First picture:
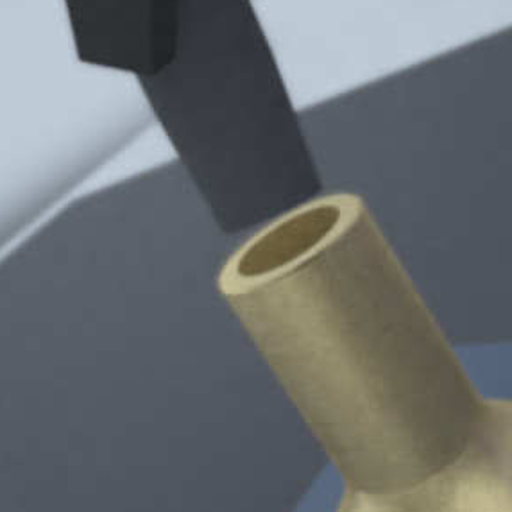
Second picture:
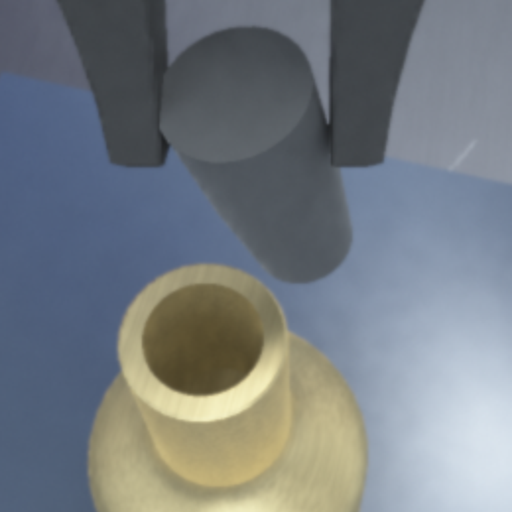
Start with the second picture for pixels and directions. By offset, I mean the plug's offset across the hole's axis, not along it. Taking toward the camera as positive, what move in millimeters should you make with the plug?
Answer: 8 mm
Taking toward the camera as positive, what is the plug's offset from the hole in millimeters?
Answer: -8 mm
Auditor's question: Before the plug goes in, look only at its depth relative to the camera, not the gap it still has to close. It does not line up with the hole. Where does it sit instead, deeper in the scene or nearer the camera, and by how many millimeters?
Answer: Deeper in the scene, 8 mm
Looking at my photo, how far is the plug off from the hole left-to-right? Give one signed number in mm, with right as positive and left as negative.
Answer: +13 mm
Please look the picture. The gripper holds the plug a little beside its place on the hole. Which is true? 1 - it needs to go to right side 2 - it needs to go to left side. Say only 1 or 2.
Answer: 2
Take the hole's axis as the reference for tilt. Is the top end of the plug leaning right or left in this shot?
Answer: Left.
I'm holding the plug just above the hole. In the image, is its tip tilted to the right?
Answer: Yes
